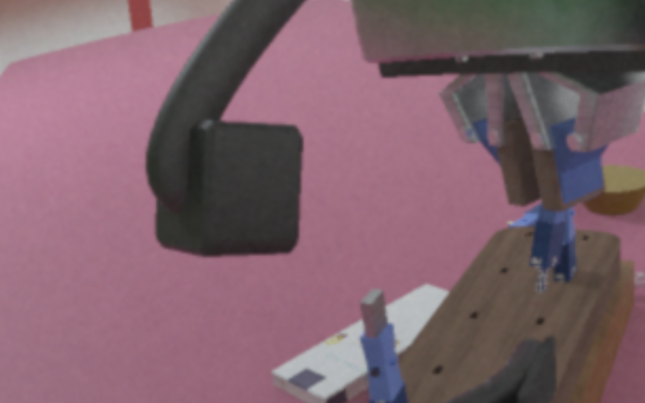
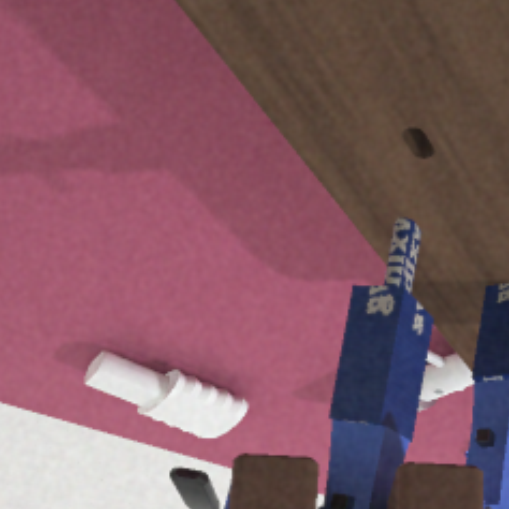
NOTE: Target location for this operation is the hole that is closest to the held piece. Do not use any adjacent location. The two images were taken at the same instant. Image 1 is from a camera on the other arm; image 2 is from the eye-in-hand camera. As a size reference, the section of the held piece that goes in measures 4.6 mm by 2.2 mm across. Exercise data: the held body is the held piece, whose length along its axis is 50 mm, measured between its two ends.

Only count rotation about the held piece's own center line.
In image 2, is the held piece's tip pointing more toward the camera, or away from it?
away
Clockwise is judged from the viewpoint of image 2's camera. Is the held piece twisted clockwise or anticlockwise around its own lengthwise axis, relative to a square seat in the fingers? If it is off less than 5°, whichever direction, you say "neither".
anticlockwise
